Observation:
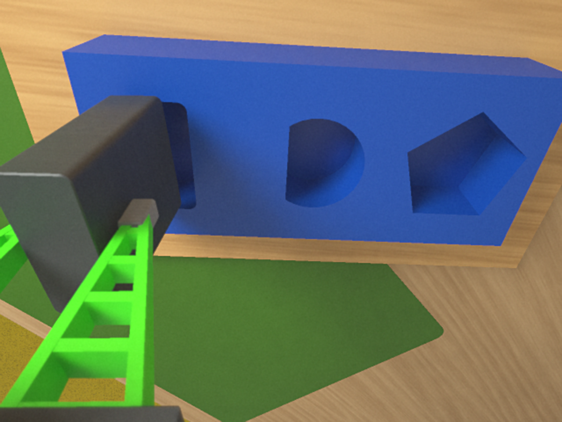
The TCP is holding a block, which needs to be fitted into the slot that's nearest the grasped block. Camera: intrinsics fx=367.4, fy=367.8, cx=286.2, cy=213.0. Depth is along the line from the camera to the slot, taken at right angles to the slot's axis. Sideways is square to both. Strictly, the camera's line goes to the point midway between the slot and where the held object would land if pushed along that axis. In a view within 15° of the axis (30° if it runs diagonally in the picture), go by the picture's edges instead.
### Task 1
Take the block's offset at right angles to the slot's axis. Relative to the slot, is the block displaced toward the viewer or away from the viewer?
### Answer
Toward the viewer
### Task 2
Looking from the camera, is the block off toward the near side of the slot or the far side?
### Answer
Near side
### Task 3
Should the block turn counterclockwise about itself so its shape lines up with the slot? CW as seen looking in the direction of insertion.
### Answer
No
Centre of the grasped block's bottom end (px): (147, 155)
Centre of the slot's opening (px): (165, 159)
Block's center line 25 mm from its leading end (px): (123, 183)
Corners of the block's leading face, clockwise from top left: (105, 94), (160, 95), (182, 206), (136, 205)
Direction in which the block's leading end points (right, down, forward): [0.06, -0.56, 0.83]
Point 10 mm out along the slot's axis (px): (159, 169)
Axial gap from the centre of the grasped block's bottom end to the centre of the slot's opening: 8.9 mm
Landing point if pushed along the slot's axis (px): (153, 147)
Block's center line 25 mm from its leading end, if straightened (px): (127, 183)
